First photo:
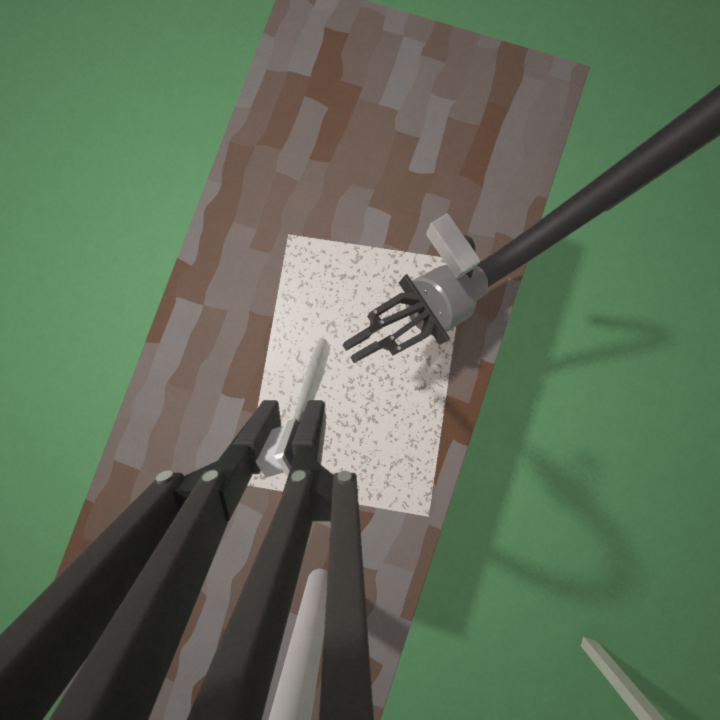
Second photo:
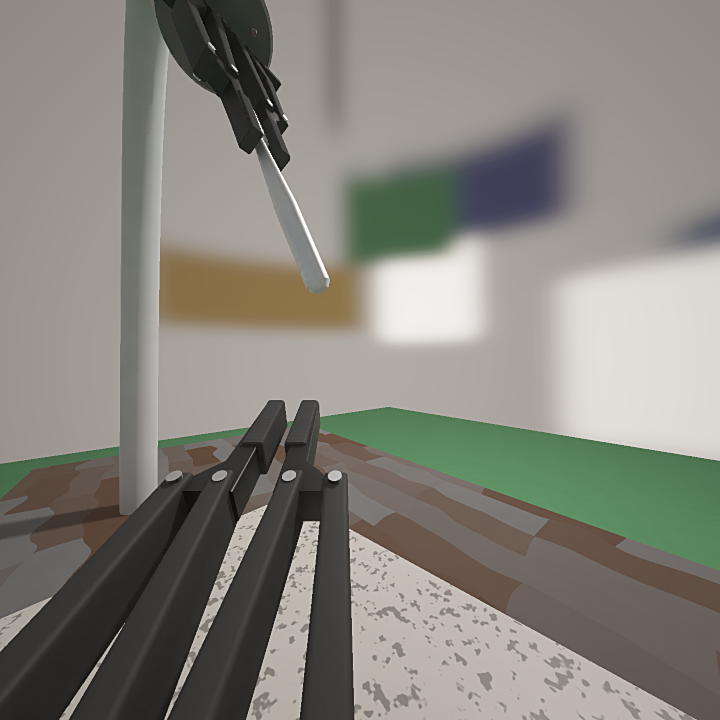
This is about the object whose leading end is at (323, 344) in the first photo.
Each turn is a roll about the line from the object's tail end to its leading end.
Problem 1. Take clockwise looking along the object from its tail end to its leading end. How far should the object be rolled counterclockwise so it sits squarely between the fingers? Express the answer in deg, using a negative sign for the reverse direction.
-19
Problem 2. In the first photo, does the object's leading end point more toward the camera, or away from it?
away
